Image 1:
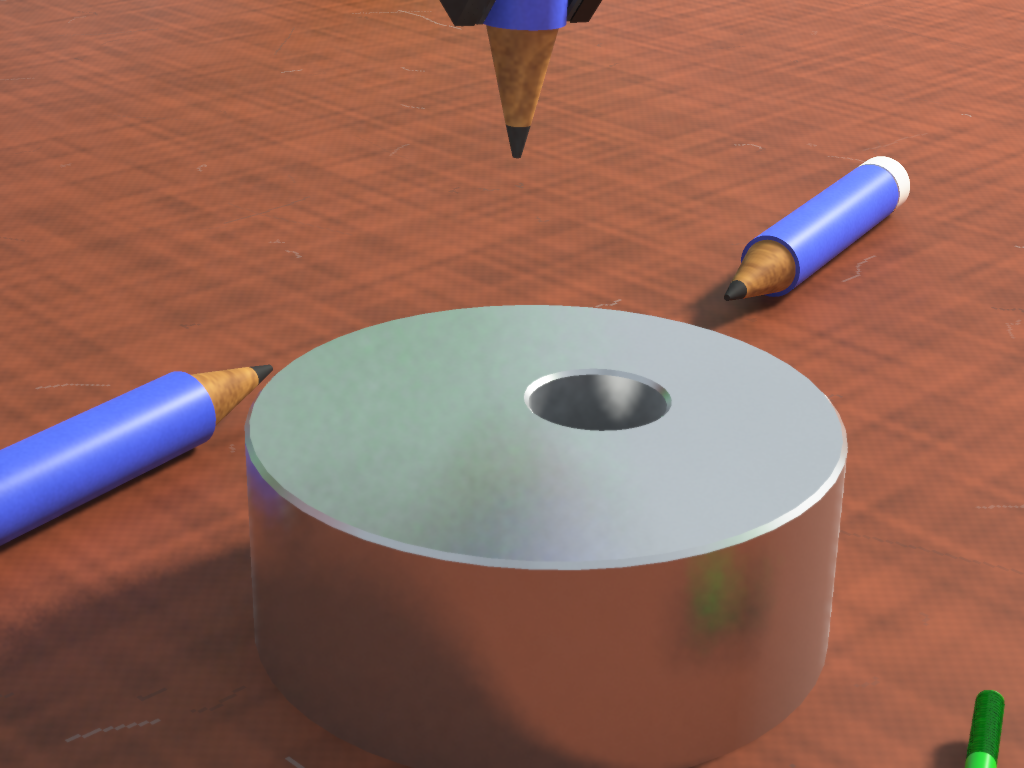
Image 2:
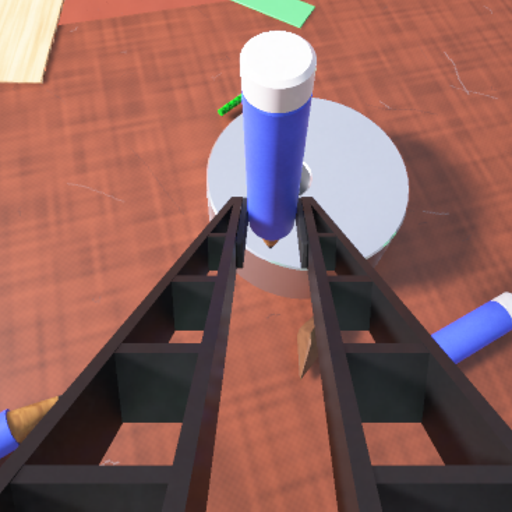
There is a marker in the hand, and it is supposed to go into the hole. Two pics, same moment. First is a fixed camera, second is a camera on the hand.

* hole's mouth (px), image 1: (597, 398)
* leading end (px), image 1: (516, 157)
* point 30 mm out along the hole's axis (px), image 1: (605, 204)
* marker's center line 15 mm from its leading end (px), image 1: (520, 65)
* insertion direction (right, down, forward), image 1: [-0.02, 0.91, 0.41]
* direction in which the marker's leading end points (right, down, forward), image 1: [-0.04, 0.93, 0.36]
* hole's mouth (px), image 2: (286, 176)
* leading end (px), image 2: (270, 246)
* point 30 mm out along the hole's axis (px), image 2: (293, 133)
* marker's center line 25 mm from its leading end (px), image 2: (271, 214)
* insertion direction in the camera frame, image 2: [-0.07, 0.53, 0.85]
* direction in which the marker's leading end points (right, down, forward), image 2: [-0.02, 0.50, 0.87]
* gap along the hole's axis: 24 mm
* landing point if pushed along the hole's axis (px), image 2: (266, 272)
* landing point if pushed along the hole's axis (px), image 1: (514, 292)
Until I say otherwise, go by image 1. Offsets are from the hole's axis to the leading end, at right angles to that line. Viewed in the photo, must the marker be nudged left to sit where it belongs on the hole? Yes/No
No
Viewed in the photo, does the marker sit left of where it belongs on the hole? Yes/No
Yes
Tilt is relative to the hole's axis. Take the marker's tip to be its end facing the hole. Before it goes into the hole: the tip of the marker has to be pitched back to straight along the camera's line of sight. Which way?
Away from the lens
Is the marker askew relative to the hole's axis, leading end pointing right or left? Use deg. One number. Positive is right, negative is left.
-1
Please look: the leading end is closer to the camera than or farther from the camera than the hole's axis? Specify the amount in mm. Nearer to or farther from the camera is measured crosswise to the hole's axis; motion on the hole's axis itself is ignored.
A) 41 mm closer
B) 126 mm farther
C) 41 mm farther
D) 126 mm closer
C
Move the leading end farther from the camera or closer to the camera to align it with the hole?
closer
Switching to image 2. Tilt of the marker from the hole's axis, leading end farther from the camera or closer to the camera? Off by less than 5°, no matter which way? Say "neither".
neither
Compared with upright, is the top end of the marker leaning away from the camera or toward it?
toward
